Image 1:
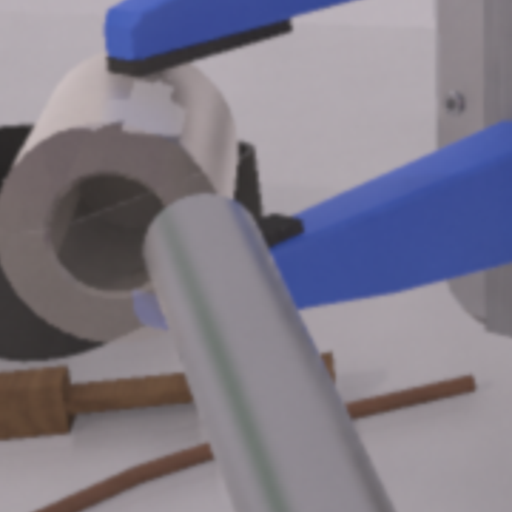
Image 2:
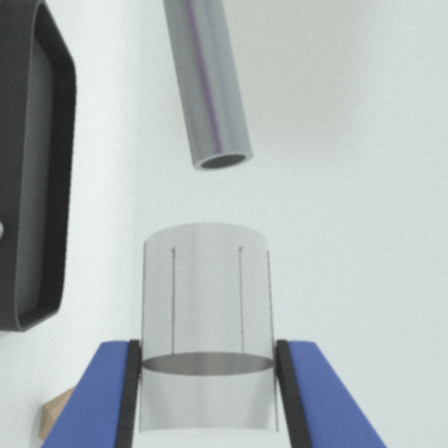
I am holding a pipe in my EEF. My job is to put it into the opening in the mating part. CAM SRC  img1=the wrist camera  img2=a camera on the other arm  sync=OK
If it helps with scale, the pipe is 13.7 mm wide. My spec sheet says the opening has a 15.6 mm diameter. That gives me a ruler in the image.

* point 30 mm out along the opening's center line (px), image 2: [205, 136]
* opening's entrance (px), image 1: [111, 236]
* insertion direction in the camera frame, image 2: [0.00, 0.94, -0.35]
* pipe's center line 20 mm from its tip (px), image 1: [239, 335]
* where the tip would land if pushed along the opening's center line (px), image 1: [208, 205]
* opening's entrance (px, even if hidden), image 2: [206, 247]
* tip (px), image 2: [223, 161]
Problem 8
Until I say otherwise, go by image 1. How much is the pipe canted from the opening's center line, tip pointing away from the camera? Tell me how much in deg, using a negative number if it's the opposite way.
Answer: -5.6
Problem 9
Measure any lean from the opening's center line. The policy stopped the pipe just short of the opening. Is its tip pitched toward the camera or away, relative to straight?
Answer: Its tip is pitched toward the camera.
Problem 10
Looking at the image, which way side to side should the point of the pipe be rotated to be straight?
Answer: Right
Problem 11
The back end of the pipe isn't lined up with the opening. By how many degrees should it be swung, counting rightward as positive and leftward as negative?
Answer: -16.0°
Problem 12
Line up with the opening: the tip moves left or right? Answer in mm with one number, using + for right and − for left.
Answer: -10.8
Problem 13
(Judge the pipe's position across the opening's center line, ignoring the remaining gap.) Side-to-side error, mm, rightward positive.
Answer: 10.8 mm
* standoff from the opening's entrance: 15.7 mm
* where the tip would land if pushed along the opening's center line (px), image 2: [224, 226]
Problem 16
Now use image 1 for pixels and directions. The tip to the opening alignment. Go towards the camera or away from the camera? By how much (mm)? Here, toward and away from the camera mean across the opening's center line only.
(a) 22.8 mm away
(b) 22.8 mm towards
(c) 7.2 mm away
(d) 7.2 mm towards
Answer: c
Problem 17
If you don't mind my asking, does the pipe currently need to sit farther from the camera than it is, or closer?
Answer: farther
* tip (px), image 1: [202, 246]
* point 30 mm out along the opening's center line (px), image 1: [83, 326]
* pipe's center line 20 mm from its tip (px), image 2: [207, 77]
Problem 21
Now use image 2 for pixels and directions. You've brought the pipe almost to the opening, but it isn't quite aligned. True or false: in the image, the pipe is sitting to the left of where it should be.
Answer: False
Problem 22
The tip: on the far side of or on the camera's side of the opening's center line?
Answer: camera's side
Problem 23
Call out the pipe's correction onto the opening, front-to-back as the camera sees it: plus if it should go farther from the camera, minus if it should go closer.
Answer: +12.3 mm
